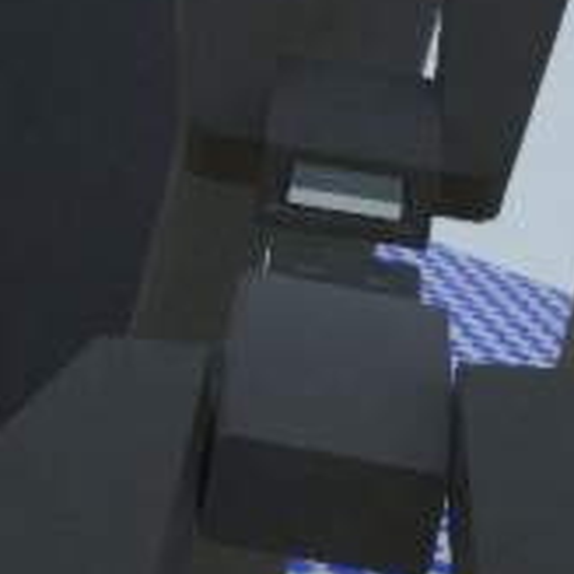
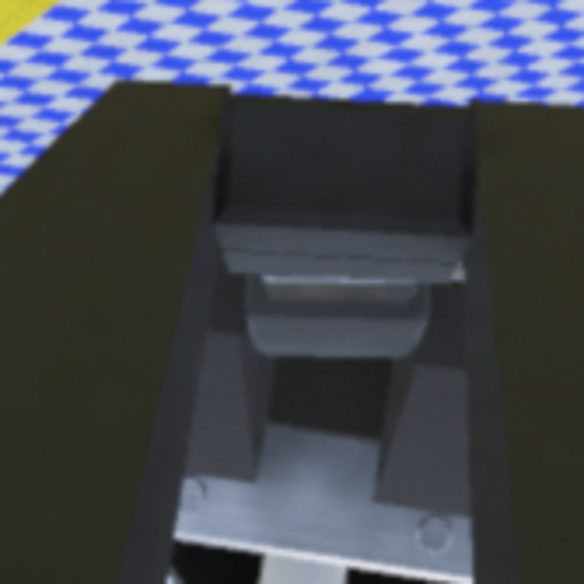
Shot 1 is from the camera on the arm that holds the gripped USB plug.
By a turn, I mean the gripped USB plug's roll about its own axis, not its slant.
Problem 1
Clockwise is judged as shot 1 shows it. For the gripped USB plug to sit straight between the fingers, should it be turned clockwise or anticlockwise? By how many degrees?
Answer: Anticlockwise, 7 deg
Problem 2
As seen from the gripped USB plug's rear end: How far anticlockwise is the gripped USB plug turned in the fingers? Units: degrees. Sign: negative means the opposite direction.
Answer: -7
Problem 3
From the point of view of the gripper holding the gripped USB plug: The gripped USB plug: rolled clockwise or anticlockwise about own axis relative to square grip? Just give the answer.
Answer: Clockwise
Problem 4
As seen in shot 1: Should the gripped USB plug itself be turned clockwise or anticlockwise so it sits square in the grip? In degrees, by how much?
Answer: Anticlockwise, 7 deg
